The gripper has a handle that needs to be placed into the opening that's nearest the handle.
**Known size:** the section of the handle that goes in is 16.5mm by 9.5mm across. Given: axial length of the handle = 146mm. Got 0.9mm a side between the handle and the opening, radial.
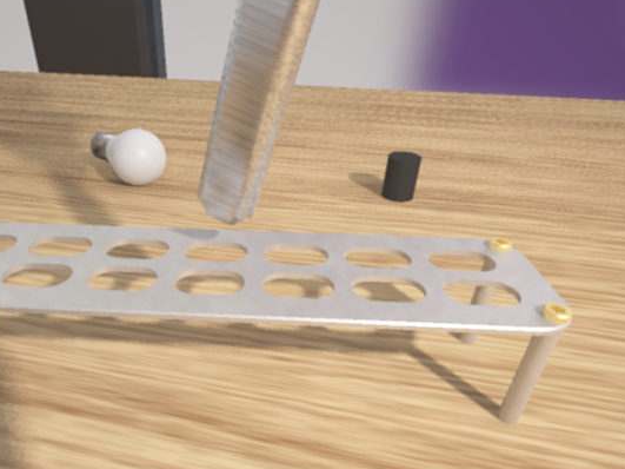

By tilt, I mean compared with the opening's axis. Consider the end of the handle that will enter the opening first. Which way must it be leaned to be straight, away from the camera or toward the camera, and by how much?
Toward the camera, 7°
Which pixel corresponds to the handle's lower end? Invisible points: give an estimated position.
(222, 215)
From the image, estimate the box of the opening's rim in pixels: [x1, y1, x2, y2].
[183, 241, 247, 262]
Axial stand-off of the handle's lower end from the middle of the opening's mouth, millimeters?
11.2 mm
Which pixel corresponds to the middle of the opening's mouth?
(215, 251)
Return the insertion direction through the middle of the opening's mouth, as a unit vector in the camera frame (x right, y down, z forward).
[0.00, 0.84, 0.55]
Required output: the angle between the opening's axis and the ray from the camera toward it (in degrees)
60
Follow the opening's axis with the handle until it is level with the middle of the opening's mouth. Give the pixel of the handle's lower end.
(223, 251)
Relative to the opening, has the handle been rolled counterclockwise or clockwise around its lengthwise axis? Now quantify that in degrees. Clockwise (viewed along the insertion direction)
23 degrees clockwise
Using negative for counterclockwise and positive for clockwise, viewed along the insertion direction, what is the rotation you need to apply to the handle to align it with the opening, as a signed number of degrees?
-23°
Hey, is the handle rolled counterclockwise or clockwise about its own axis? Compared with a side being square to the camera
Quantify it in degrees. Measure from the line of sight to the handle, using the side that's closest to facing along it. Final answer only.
22 degrees clockwise
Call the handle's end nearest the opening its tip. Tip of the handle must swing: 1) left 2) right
2
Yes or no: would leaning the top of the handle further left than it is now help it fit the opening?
yes
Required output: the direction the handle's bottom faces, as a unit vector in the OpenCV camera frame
[-0.24, 0.74, 0.62]
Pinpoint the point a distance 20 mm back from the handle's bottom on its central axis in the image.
(240, 147)
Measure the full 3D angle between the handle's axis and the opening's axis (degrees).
15
